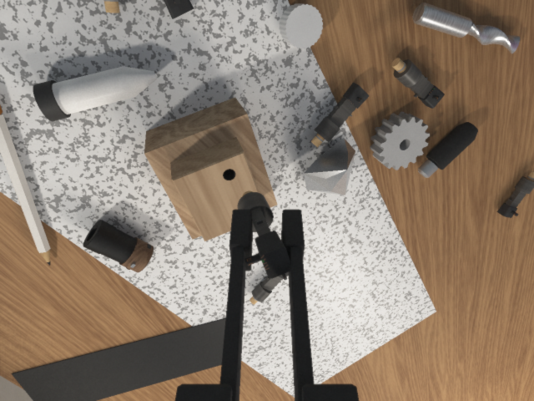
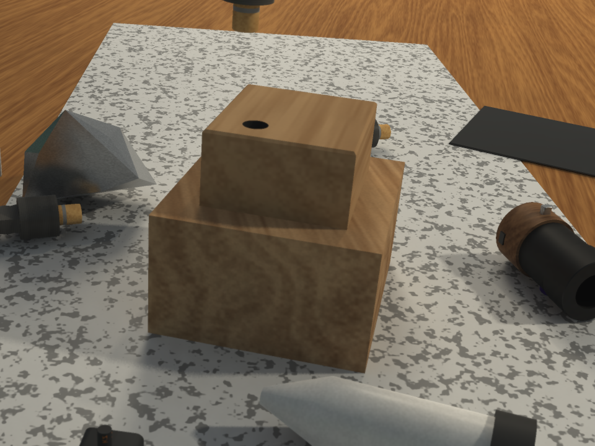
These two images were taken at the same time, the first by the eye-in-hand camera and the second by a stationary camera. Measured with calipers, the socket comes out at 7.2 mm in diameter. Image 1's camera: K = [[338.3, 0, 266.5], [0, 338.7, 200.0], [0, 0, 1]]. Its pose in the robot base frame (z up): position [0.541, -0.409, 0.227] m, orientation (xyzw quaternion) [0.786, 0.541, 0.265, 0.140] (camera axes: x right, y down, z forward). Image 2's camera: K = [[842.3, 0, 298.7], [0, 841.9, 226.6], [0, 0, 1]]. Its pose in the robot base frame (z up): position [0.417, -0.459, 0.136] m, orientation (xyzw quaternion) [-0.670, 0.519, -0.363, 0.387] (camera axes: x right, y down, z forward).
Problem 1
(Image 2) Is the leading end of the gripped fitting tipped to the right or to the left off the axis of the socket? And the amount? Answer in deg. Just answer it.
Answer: 0°

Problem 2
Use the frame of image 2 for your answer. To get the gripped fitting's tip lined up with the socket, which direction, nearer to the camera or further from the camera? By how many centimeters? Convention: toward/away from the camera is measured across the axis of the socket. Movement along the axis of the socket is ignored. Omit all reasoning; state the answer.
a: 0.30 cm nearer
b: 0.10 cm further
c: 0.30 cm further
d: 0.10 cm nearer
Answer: a

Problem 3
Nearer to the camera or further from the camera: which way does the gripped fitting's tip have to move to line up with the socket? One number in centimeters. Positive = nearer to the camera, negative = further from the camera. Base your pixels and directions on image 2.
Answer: 0.30

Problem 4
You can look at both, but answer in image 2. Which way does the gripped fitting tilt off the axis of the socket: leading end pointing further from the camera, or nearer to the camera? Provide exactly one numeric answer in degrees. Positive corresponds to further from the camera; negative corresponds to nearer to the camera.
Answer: 0

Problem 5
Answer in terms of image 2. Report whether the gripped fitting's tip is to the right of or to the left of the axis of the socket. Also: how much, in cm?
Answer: left, 0.44 cm

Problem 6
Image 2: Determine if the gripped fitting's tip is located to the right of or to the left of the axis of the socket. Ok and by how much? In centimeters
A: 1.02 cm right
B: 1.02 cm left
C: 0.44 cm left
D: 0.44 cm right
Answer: C
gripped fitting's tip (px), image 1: (248, 196)
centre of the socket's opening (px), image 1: (229, 174)
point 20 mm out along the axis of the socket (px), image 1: (236, 192)
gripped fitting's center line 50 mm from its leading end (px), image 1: (276, 262)
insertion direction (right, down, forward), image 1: [-0.26, -0.51, 0.82]
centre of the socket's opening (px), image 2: (255, 124)
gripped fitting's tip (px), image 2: (245, 29)
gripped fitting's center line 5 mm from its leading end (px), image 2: (246, 10)
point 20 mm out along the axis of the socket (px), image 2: (260, 52)
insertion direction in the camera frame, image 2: [-0.08, 0.90, 0.44]
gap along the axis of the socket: 2.50 cm
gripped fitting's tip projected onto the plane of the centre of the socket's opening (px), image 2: (239, 120)
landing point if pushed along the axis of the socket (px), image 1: (238, 174)
